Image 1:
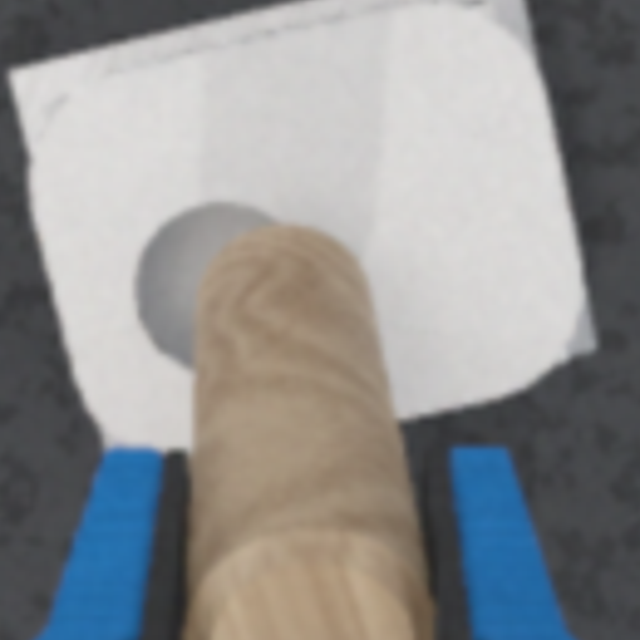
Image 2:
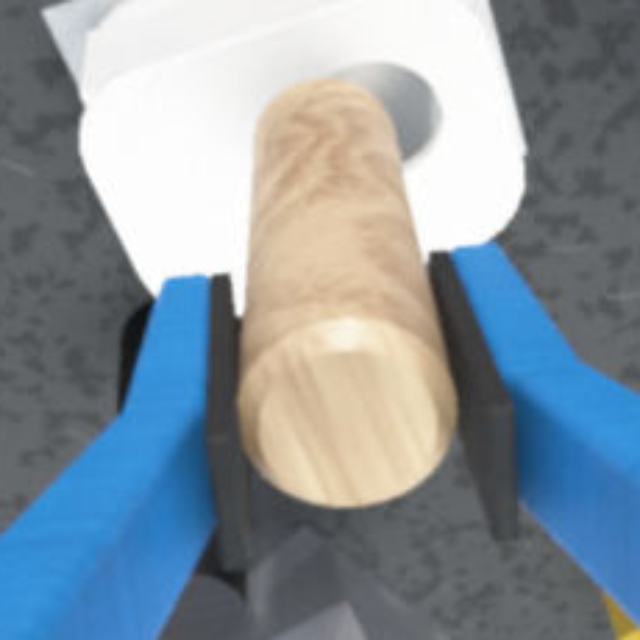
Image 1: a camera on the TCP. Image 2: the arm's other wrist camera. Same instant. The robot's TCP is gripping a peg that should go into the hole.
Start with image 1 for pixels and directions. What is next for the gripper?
Tilt the peg's rear end 2° left and 12° up in the image, pivoting on its tip. Move the peg 7 mm left and 1 mm up in the image. Then push it straight in.
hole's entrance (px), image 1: (222, 290)
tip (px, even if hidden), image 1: (284, 300)
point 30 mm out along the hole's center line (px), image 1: (209, 340)
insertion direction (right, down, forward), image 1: [0.02, -0.23, 0.97]
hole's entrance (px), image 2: (371, 124)
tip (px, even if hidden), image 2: (323, 141)
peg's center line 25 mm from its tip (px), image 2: (329, 212)
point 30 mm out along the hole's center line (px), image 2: (398, 250)
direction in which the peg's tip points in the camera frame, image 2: [0.02, -0.41, 0.91]
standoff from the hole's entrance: 4 mm
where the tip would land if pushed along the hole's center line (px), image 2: (321, 126)
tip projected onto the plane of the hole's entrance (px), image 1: (284, 295)
